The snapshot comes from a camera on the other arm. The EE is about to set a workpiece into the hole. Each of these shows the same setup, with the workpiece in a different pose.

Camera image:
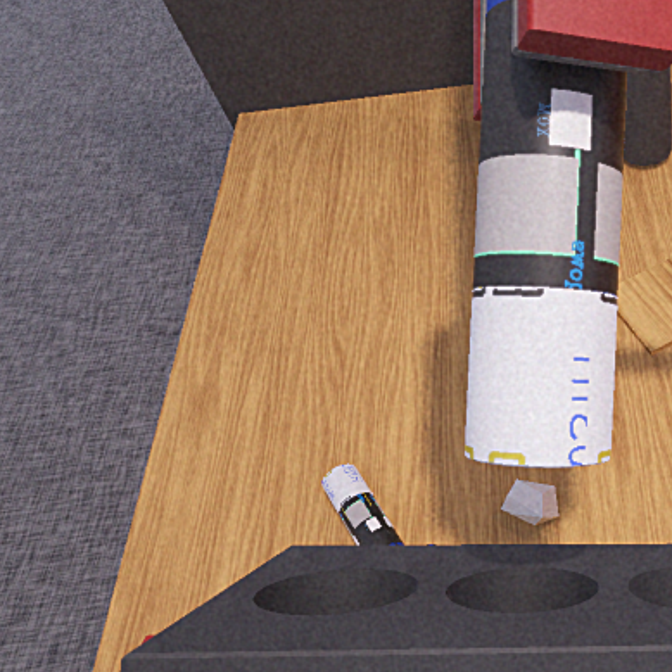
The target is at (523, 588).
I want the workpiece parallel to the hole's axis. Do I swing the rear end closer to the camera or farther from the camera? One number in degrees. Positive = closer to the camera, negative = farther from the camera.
0
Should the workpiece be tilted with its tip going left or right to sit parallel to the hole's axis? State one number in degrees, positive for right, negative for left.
2
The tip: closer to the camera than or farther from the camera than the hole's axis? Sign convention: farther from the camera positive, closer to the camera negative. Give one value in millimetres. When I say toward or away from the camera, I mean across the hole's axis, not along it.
-5.9

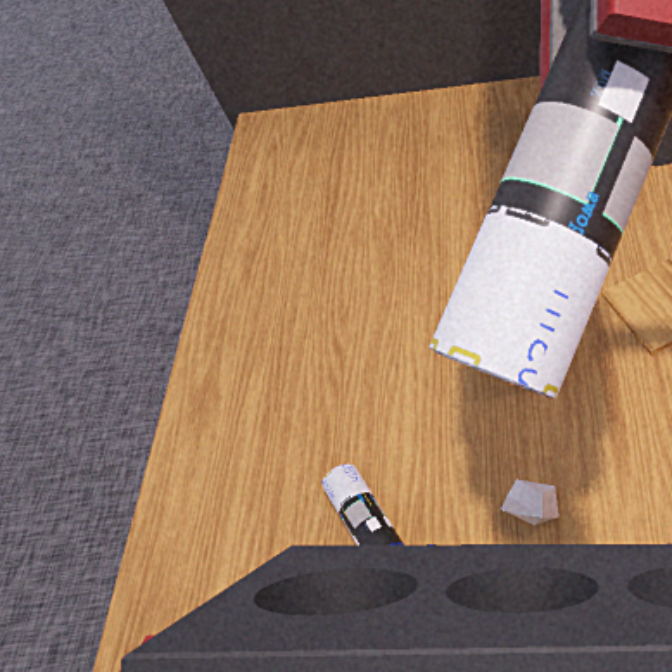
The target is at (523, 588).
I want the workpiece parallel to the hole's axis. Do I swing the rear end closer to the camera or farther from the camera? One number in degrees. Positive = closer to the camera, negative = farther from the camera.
3
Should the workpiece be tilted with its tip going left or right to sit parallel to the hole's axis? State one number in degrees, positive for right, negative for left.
21
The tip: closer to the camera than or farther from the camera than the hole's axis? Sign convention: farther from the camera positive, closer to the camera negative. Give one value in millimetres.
3.4

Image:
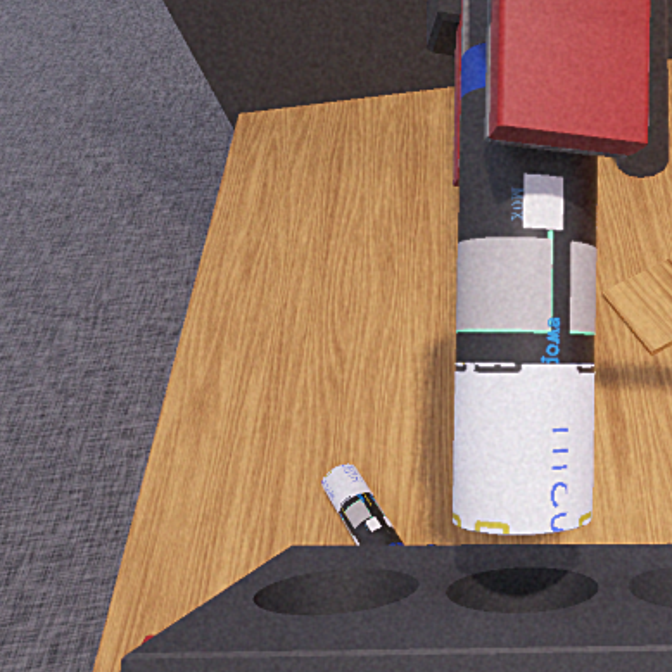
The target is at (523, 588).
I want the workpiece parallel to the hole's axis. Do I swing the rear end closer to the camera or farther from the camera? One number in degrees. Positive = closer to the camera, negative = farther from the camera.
0
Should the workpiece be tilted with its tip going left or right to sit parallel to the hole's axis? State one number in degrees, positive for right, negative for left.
0
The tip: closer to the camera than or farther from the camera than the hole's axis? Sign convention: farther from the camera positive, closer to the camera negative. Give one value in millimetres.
0.0

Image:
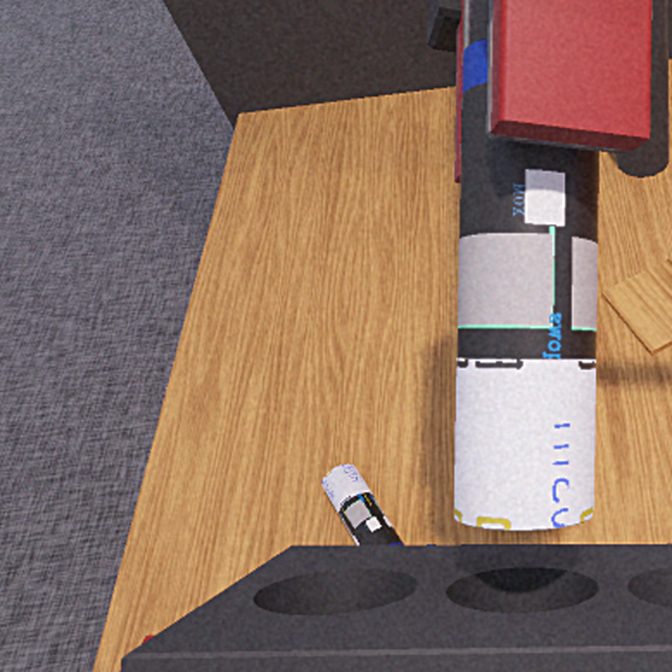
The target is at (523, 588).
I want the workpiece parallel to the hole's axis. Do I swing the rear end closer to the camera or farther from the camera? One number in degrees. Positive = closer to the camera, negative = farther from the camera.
0
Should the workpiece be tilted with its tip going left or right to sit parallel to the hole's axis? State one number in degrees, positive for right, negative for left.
0
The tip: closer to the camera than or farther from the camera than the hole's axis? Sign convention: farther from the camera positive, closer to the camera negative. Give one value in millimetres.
0.0

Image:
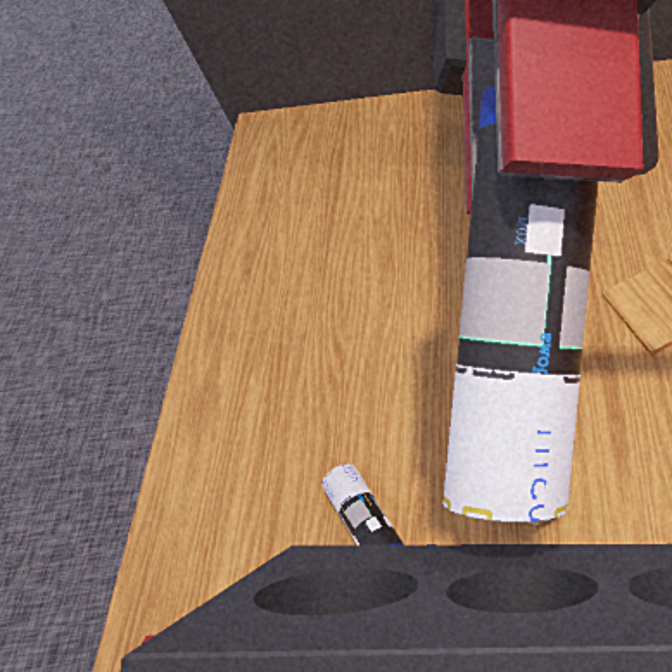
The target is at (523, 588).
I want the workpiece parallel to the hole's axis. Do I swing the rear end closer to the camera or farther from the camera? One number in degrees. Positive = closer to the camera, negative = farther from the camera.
-2
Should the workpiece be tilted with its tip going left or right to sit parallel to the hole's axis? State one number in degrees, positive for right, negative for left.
4
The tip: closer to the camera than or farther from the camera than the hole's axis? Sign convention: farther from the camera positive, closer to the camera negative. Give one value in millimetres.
15.8

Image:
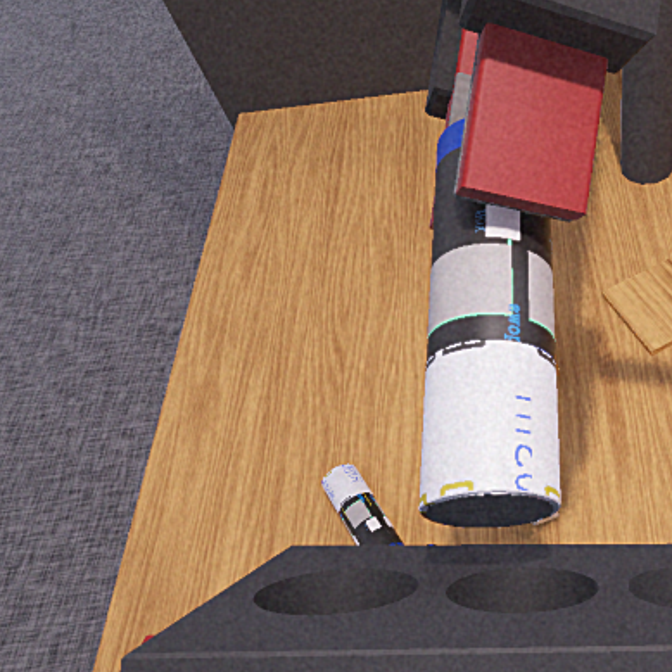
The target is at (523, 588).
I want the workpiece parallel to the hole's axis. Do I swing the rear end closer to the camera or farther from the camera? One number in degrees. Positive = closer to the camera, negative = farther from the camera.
27
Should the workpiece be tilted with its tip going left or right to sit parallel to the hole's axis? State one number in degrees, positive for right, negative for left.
-1
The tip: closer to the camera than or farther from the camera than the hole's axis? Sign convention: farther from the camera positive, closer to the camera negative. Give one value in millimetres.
0.0

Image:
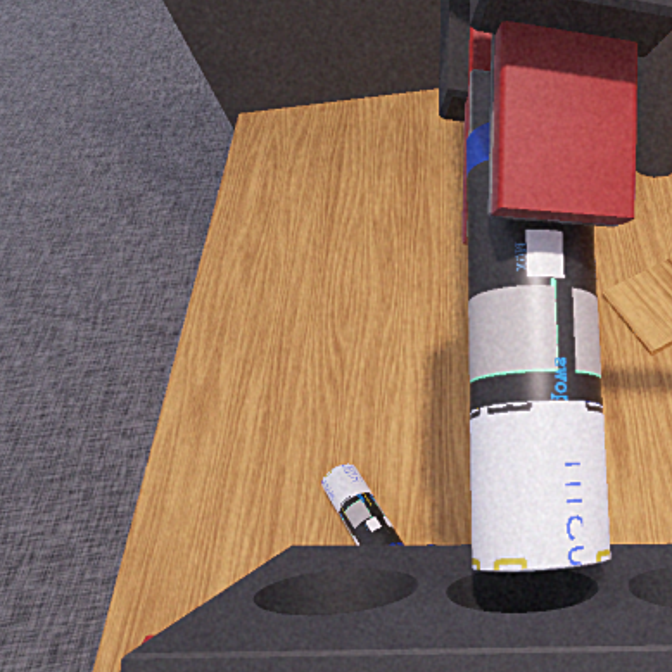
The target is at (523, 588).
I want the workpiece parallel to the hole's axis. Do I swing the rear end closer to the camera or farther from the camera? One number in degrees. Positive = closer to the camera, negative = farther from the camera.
11
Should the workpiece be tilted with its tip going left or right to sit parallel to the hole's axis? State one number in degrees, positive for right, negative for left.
-3
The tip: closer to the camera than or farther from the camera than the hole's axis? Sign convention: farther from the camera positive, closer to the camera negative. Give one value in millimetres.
0.7

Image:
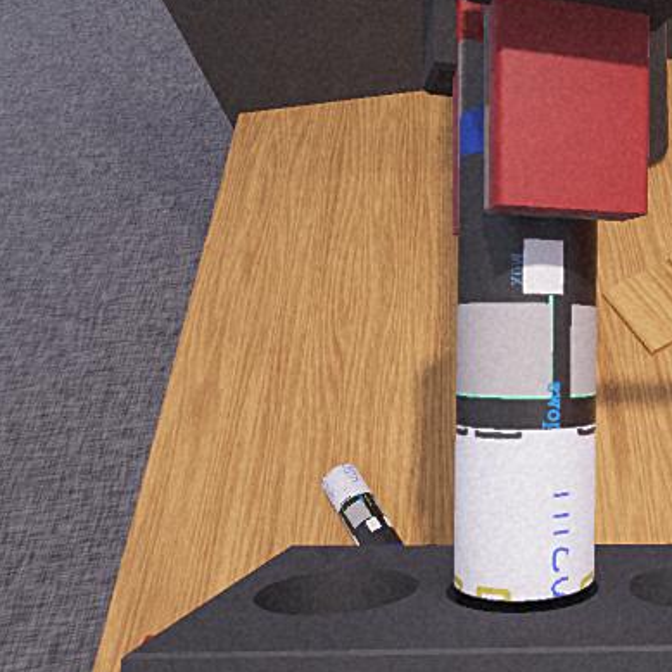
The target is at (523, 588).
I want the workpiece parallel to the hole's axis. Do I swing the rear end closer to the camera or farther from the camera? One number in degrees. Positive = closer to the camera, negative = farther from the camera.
0
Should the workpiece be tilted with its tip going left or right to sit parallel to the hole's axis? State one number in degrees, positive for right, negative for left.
0
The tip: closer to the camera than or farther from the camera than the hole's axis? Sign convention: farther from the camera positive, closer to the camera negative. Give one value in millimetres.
0.1
